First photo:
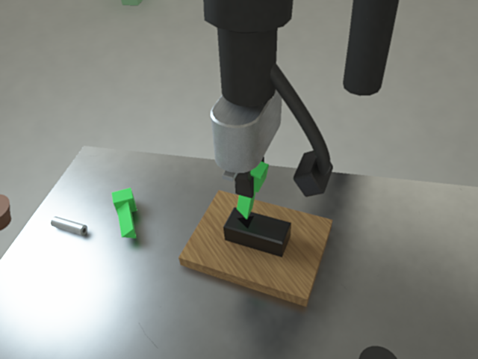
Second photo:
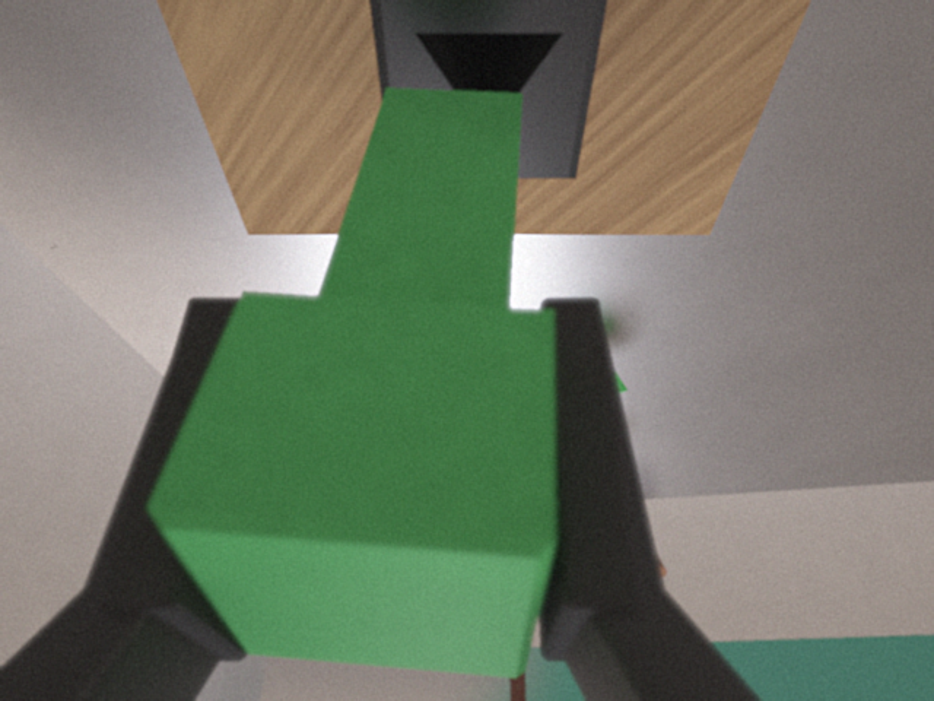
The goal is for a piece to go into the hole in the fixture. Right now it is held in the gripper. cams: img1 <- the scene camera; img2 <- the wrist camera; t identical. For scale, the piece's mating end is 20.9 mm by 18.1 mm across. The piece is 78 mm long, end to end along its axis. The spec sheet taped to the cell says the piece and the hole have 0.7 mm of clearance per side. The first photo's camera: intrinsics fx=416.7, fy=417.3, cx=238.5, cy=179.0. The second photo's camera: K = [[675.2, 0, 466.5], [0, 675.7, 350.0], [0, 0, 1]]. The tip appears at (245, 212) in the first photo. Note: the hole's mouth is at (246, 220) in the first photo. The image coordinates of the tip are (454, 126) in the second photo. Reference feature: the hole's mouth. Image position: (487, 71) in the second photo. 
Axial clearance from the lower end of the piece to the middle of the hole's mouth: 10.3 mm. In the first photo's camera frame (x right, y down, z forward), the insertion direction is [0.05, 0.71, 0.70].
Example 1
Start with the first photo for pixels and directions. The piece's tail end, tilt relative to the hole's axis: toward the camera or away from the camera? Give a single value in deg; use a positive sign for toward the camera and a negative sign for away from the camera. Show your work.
Tip at (245, 212)
50 mm back along its center line: (250, 184)
If it were straight, that would be at (243, 184)
The difference has a component of 0.4 px away from the camera
At about 0.59 px/mm, that's 0.4 / 0.59 = 0.7 mm
Its tail end leans asin(0.7 / 50) = 1° that way, so its tip points toward the camera
Answer: -1
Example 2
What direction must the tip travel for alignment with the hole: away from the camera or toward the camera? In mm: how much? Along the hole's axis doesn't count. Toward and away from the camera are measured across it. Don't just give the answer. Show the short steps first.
The first photo: tip at (245, 212), hole at (246, 220)
The second photo: tip at (454, 126), hole at (487, 71)
Let g be the gap along the axis, d the offset away from the first photo's camera, and s the offset to the right in the first photo
s ≈ -0.4 mm
In the first photo it looks 11.3 mm out along the axis: 0.64 g + 0.77 d = 11.3
In the second photo it looks -5.6 mm across the axis (right is positive): -0.93 d - 0.36 s = -5.6
Solving: g = 10.2 mm, d = 6.2 mm
Answer: Toward, 6.2 mm
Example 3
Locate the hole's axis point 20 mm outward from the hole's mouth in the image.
(245, 210)
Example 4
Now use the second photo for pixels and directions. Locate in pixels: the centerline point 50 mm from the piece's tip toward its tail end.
(412, 363)
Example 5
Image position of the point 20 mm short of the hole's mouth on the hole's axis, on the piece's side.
(490, 153)
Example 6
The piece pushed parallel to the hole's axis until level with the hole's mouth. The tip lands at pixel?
(455, 86)
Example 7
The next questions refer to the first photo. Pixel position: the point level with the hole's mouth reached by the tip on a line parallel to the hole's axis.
(245, 217)
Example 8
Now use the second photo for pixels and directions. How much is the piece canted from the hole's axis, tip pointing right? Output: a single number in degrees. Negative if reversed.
5
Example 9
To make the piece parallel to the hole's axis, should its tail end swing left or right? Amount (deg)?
Right, 5 degrees
